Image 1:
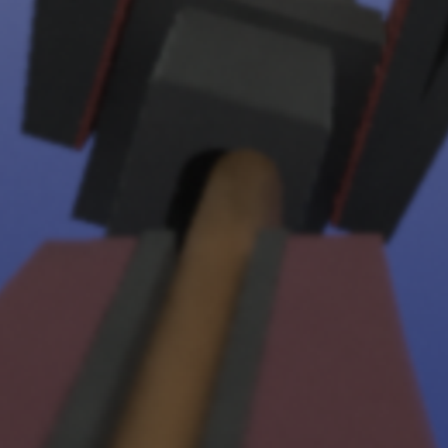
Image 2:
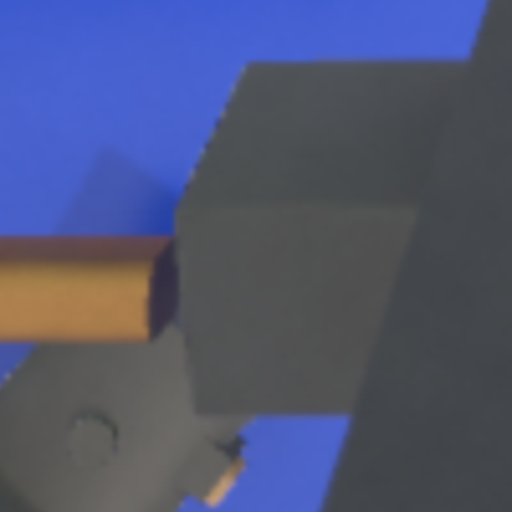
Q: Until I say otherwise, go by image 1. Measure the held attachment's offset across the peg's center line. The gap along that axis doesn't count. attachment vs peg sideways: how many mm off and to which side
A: 2.7 mm, left
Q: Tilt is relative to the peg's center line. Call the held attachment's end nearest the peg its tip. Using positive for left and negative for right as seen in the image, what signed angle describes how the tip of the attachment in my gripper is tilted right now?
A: -2°
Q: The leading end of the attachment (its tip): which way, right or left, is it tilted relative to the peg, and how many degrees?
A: Right, 2°
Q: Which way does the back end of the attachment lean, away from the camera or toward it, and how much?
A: Toward the camera, 3 degrees.
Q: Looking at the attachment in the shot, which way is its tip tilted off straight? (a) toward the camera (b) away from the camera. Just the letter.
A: b
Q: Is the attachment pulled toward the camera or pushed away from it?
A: pushed
